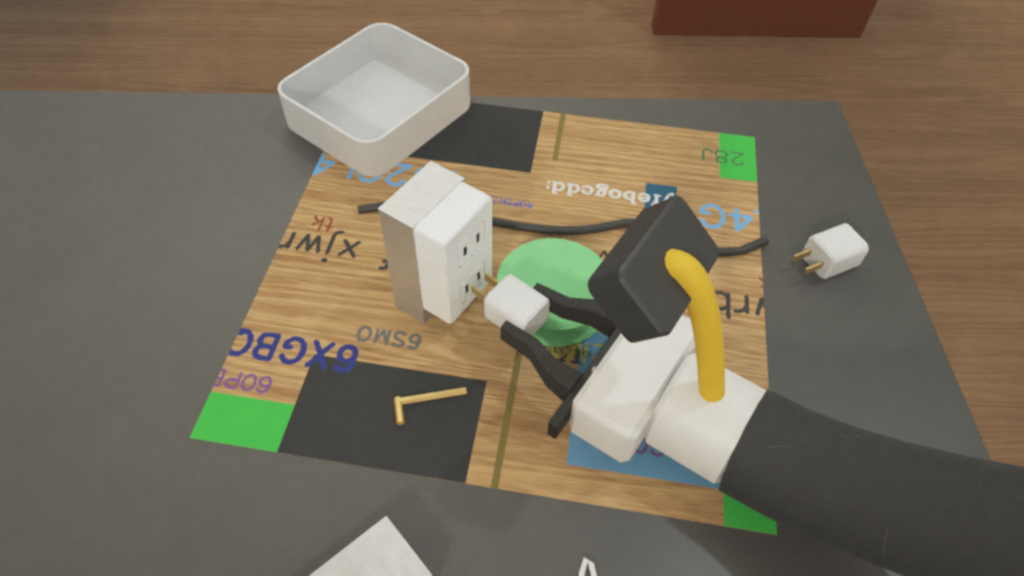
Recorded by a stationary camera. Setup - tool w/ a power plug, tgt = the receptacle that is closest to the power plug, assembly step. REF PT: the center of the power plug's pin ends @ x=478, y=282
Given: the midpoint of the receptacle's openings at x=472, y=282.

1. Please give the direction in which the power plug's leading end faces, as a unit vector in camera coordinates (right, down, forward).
[-0.77, -0.52, 0.38]
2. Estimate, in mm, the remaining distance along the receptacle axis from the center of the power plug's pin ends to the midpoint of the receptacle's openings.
2.7 mm
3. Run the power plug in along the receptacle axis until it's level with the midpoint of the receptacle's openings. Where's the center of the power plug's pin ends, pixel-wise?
x=474, y=280
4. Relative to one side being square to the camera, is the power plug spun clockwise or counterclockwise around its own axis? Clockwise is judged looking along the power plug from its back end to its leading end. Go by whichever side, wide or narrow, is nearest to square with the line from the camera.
clockwise
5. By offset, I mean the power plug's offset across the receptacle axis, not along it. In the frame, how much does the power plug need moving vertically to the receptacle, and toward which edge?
1.9 mm, toward the bottom edge
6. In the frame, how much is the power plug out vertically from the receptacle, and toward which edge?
1.9 mm, toward the top edge
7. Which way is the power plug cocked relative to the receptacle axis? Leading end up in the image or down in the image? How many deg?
4.4 deg up
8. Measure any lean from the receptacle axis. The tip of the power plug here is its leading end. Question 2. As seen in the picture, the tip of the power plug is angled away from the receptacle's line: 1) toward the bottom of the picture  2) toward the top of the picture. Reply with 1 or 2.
2
